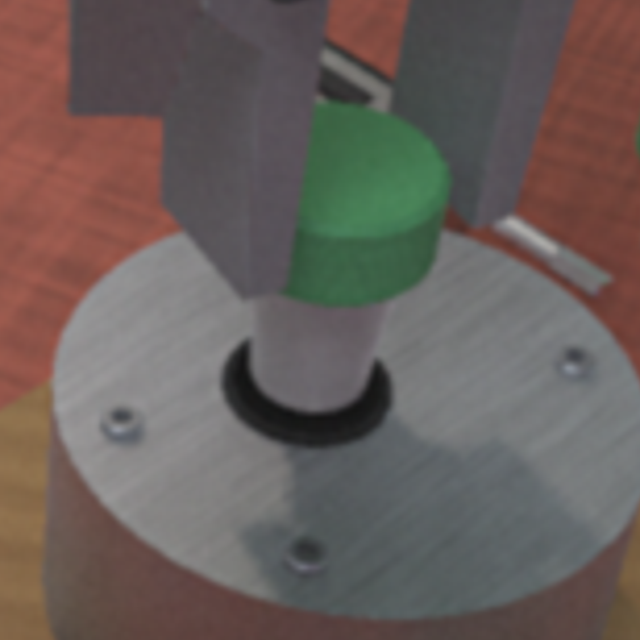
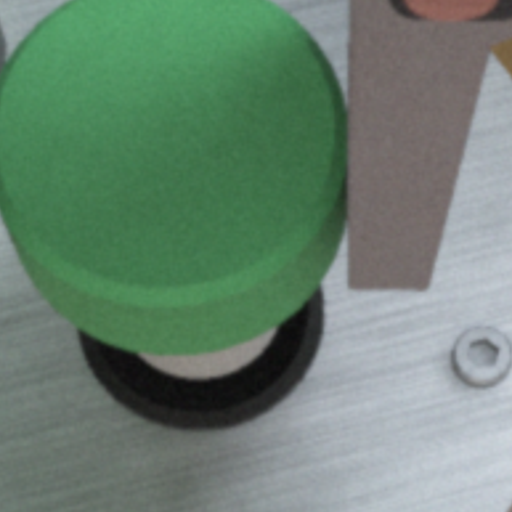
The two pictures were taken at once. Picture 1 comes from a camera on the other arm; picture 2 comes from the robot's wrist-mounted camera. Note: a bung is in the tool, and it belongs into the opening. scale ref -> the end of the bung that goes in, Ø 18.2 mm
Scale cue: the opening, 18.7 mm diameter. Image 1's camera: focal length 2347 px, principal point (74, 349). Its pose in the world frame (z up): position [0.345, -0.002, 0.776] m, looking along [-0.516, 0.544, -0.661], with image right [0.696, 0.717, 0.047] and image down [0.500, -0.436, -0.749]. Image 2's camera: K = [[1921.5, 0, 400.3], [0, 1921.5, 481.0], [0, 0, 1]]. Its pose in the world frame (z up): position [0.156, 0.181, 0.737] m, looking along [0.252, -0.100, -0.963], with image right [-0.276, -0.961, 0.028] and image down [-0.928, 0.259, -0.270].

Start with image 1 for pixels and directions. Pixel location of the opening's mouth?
(307, 382)

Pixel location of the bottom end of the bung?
(309, 372)

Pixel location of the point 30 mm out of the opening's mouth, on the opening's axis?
(336, 192)

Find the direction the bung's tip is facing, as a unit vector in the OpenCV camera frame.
[-0.05, 0.75, 0.66]

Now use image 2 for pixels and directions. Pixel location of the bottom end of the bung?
(199, 299)

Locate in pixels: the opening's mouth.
(200, 309)

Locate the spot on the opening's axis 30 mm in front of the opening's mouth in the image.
(169, 159)

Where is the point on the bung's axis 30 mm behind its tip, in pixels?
(169, 145)

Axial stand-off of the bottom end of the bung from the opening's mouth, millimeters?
1.9 mm

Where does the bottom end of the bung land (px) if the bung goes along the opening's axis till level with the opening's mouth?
(201, 307)

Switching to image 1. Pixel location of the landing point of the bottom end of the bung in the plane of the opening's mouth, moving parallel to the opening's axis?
(307, 383)

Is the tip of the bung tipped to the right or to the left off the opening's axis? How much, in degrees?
0°

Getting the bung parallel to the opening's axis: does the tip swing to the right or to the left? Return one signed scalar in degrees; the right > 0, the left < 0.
0

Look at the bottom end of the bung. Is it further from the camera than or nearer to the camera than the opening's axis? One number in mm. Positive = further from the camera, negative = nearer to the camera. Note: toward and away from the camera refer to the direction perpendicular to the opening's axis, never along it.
-0.2
